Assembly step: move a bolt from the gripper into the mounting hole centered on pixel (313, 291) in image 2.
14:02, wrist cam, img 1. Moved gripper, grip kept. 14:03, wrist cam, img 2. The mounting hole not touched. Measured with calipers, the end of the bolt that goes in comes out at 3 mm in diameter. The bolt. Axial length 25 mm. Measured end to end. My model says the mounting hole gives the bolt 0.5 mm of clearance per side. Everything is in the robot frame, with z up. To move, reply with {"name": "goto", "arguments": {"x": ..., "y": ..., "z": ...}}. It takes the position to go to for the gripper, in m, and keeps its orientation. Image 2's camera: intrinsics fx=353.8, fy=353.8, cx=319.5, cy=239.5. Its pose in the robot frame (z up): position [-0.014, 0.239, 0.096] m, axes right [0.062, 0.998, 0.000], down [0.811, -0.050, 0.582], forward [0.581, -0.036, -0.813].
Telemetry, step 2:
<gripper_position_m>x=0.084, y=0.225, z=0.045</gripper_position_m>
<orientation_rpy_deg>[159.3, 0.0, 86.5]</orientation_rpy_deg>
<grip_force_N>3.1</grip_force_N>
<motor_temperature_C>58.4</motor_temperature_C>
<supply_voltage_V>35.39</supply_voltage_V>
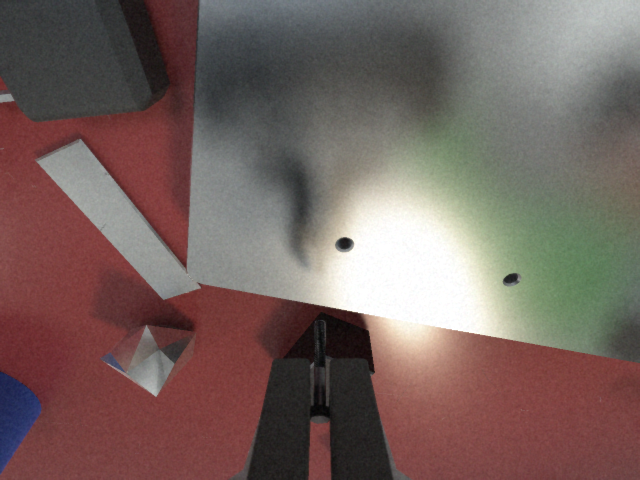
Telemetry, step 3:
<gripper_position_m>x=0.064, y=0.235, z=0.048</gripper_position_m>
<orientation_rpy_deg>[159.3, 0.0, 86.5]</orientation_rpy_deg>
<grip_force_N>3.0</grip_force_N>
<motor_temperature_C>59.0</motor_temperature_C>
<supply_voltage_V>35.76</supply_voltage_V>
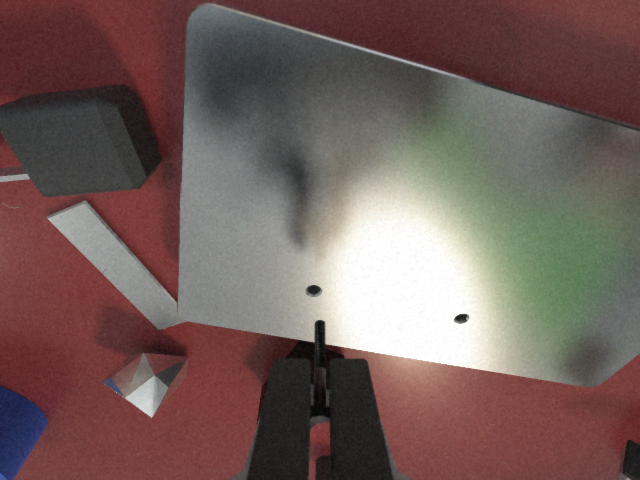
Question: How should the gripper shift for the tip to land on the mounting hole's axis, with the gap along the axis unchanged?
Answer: {"name": "goto", "arguments": {"x": 0.066, "y": 0.233, "z": 0.048}}
